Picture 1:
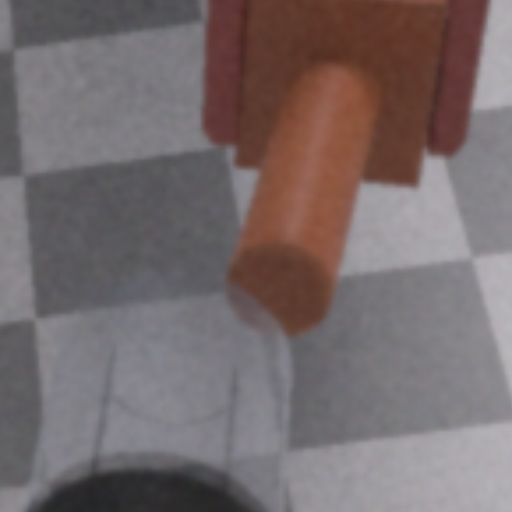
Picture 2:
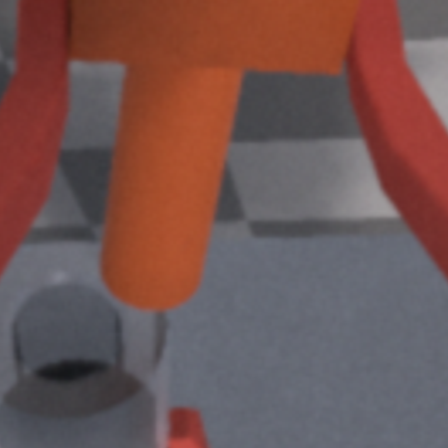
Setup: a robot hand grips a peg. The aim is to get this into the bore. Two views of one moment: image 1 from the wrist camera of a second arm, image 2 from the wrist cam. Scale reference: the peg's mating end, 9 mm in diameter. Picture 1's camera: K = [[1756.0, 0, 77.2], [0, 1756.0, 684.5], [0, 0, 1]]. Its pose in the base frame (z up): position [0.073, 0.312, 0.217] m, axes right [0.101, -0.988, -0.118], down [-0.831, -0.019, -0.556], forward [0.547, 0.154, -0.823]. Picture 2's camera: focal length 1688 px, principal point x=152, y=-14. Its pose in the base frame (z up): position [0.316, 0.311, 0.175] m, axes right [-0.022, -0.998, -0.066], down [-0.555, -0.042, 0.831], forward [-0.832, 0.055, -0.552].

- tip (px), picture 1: x=278, y=294
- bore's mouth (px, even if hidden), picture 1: x=173, y=367
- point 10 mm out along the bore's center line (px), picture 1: x=183, y=291
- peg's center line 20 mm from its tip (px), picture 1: x=311, y=174
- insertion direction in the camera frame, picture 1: [-0.12, 0.75, -0.66]
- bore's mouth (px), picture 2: x=66, y=326
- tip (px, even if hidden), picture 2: x=150, y=271
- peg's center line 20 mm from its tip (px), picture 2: x=174, y=122
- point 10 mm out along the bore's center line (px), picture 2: x=60, y=268
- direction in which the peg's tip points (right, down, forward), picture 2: [-0.10, 0.71, 0.70]
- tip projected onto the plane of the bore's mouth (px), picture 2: x=151, y=329
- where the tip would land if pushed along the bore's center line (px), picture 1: x=272, y=369
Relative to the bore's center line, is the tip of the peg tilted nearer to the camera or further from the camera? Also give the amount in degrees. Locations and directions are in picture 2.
nearer, 3°
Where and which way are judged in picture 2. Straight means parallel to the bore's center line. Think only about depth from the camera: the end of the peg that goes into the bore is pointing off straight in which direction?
Toward the camera
